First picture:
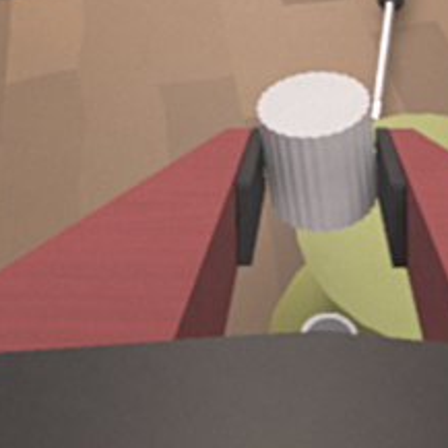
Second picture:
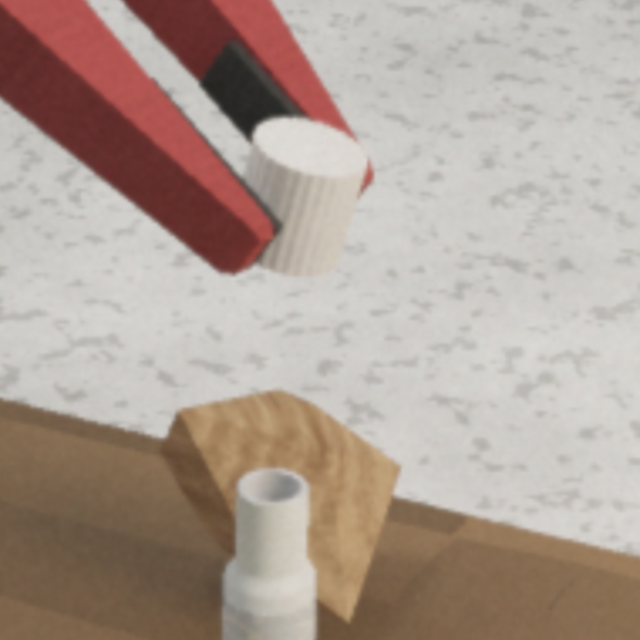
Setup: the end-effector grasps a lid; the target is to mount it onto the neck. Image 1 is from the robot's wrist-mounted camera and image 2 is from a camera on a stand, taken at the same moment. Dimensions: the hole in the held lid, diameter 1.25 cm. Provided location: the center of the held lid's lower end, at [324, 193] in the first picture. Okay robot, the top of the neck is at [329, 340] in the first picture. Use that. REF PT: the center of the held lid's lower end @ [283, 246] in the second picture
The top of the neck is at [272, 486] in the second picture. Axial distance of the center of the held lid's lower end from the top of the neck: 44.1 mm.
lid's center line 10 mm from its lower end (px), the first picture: [318, 145]
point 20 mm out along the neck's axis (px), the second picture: [276, 380]
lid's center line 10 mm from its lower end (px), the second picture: [298, 193]
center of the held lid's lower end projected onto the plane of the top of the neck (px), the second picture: [275, 485]
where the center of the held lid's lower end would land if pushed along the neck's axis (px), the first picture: [325, 339]
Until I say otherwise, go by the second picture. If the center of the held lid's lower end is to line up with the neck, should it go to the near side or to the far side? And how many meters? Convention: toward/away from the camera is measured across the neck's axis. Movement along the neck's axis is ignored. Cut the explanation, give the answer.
0.0005 m to the near side
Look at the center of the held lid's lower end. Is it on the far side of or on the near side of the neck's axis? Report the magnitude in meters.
0.0005 m to the far side
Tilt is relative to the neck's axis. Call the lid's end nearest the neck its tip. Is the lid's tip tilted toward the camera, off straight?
No.
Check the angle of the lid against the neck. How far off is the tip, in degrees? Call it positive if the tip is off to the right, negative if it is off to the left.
-12.3°
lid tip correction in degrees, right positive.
12.3
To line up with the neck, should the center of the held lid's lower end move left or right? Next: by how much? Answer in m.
0.0005 m left
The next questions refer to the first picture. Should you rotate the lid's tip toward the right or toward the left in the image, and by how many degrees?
Toward the left, 5.4°
